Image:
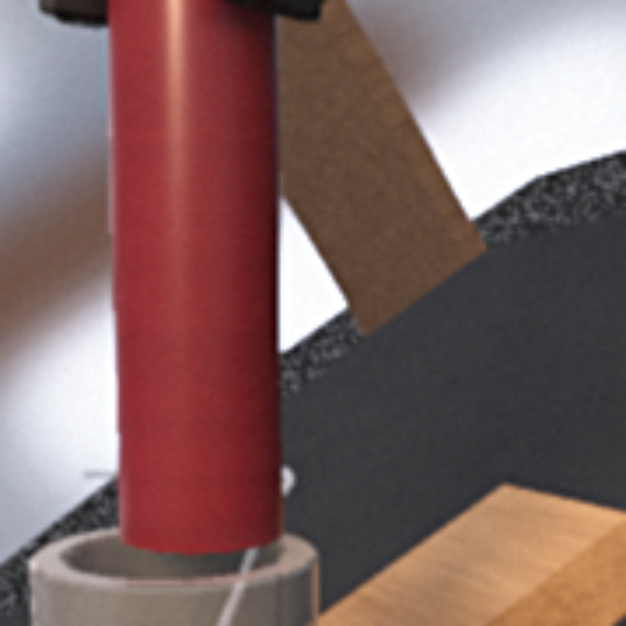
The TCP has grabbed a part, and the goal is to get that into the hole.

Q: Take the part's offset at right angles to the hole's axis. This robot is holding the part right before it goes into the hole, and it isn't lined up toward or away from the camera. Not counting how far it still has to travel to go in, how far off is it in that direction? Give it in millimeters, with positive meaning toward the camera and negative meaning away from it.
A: -7.0 mm
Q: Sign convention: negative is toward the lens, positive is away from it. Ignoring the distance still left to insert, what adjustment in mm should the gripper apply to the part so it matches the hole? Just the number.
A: -7.0
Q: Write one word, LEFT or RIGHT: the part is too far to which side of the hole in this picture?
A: RIGHT
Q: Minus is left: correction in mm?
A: -2.8 mm
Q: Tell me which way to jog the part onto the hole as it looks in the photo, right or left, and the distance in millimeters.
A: Left, 2.8 millimeters
